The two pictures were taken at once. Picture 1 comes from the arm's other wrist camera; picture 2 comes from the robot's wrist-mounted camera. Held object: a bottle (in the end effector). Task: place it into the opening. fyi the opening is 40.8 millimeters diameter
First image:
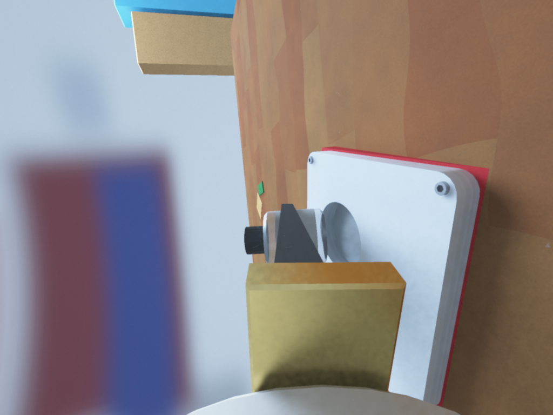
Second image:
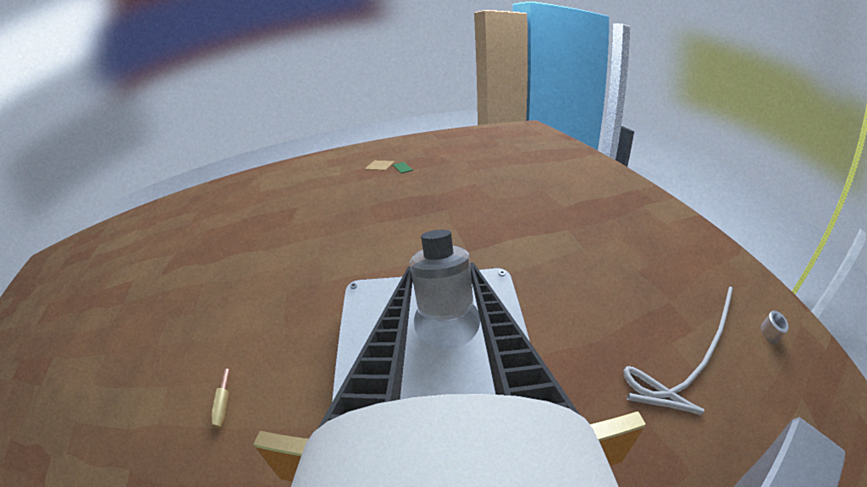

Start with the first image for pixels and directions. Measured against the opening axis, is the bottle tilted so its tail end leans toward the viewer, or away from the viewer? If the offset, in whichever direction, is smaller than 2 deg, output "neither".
away

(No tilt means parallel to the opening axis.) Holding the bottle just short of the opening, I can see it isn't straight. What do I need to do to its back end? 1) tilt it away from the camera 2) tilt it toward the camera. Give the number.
2

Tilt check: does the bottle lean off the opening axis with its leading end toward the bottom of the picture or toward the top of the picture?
down

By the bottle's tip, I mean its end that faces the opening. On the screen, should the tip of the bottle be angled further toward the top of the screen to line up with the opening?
Yes

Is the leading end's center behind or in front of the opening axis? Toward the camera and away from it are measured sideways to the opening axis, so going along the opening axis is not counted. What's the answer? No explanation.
behind
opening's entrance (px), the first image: (338, 235)
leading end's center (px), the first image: (324, 236)
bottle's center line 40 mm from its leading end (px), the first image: (257, 239)
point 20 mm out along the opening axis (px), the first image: (308, 242)
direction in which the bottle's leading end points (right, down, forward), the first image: [1.00, -0.07, -0.07]
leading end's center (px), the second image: (446, 308)
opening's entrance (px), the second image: (446, 319)
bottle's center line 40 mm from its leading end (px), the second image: (437, 245)
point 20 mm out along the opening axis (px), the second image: (446, 300)
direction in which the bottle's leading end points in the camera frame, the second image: [0.14, 0.95, 0.28]
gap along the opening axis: 0.008 m
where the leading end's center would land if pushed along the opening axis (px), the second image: (446, 315)
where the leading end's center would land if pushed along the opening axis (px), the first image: (334, 233)

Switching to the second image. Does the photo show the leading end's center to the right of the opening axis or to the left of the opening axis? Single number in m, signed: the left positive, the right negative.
0.000

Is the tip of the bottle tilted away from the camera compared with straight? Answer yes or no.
no

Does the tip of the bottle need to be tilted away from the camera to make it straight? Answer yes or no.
yes
